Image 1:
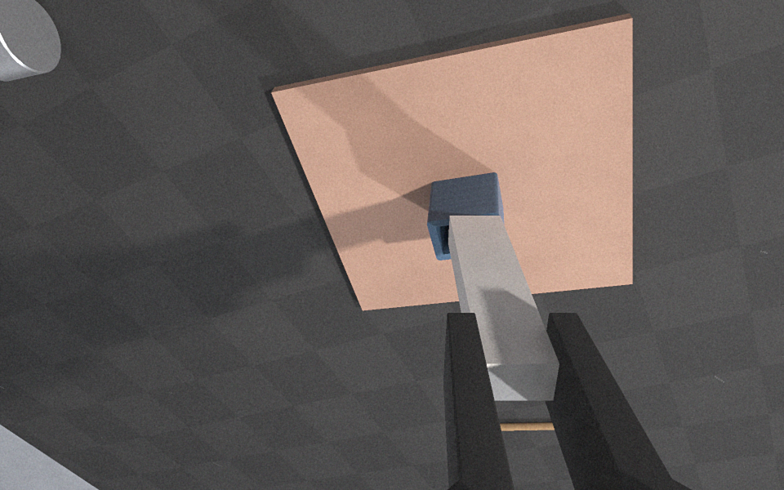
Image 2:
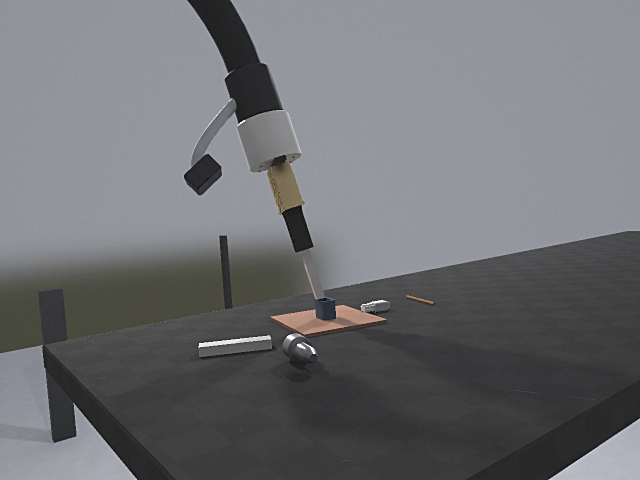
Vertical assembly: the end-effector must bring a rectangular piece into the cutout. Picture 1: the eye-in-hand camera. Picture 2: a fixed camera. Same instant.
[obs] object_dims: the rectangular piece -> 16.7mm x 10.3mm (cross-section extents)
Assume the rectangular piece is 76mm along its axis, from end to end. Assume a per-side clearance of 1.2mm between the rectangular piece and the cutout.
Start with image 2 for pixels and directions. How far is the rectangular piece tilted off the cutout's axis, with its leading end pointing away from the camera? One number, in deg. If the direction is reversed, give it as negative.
-4.1
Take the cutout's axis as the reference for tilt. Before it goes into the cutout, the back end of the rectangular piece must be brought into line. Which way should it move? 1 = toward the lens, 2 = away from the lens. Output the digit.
1
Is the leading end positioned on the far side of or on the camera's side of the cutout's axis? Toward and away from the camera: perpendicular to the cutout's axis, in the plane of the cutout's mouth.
Far side
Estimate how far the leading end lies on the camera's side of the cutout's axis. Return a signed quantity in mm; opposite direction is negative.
-1.1
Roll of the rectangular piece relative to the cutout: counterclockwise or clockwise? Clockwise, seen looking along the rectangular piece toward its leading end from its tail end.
Clockwise
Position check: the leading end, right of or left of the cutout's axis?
Left
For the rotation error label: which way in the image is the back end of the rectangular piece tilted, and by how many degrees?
Left, 14.3°
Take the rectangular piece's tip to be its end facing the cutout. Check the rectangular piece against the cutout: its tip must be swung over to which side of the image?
Left
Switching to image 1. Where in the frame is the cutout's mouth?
(466, 237)
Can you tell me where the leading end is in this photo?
(474, 229)
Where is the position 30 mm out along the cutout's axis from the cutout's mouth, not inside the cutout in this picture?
(464, 300)
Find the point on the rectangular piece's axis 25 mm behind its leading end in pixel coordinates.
(484, 266)
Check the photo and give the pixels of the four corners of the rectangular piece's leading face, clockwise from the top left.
(449, 215), (500, 215), (497, 243), (448, 243)
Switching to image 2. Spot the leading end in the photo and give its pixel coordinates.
(320, 297)
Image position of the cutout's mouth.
(324, 299)
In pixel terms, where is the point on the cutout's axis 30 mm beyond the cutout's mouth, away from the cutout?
(323, 276)
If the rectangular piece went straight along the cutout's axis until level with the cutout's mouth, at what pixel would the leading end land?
(320, 299)
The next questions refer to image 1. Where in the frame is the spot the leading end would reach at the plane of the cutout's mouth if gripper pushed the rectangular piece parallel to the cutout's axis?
(474, 225)
